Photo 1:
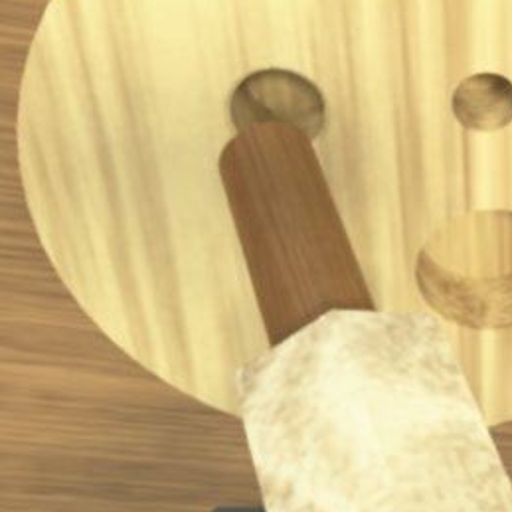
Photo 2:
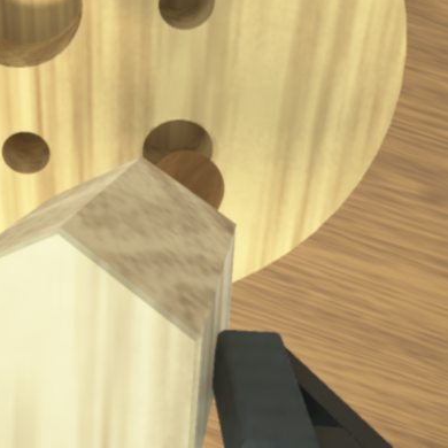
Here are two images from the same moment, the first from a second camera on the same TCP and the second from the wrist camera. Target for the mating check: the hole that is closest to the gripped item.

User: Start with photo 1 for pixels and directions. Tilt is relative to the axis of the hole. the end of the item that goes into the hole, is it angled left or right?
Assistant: left

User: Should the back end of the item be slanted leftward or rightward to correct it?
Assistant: It should be slanted leftward.

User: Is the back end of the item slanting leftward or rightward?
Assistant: It slants rightward.

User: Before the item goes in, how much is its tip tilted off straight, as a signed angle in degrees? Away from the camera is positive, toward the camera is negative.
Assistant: -10°

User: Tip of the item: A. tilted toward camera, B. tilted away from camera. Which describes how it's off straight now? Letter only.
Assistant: A
